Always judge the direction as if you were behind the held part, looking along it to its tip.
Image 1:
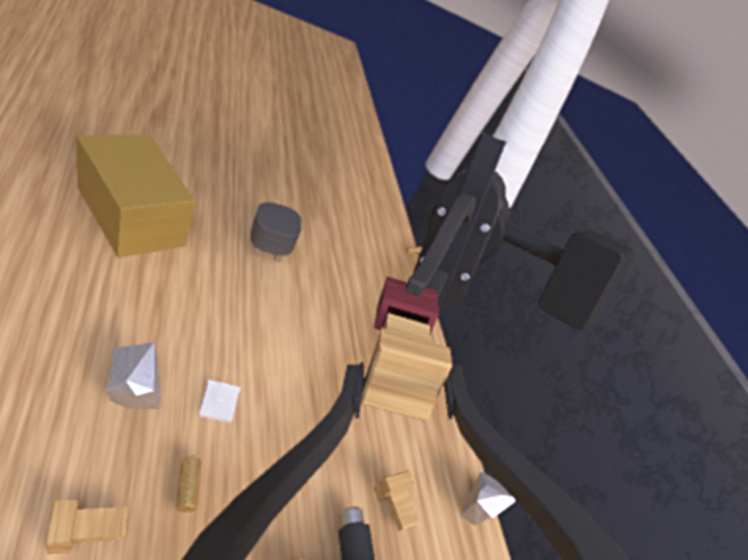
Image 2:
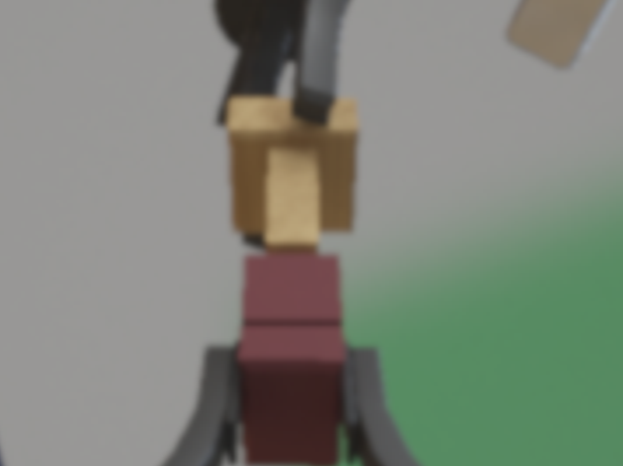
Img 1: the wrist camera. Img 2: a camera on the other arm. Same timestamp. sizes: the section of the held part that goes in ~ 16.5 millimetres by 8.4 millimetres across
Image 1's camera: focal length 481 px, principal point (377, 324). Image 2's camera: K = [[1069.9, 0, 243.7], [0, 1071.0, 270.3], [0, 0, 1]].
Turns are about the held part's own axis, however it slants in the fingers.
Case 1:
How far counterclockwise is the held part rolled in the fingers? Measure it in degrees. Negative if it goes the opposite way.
-18
